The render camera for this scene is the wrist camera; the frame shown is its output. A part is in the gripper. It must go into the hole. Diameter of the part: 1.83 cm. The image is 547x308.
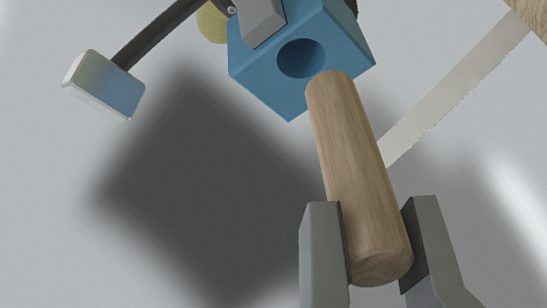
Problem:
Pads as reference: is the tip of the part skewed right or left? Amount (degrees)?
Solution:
1° right

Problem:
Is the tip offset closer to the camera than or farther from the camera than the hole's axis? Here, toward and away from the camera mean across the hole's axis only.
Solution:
closer

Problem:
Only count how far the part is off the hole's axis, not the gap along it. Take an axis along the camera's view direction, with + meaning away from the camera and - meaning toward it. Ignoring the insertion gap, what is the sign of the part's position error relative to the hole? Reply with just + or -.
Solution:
-

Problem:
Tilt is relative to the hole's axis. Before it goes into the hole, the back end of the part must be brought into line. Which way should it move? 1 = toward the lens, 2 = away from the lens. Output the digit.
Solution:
2

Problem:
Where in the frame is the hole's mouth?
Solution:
x=301, y=59

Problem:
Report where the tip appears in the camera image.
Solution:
x=329, y=89

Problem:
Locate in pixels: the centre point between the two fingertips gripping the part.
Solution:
x=366, y=214

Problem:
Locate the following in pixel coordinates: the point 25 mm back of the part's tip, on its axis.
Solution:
x=343, y=135

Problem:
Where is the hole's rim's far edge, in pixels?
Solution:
x=306, y=77

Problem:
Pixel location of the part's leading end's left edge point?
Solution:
x=308, y=95

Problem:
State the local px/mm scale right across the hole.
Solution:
2.4

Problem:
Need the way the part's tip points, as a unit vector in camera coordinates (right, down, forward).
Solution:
[0.00, -0.68, 0.74]

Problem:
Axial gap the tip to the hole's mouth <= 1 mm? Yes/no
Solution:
no

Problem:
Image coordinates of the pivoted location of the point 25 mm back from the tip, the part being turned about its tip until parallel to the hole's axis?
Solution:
x=343, y=140

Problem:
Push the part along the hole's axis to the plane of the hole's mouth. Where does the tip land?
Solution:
x=317, y=49
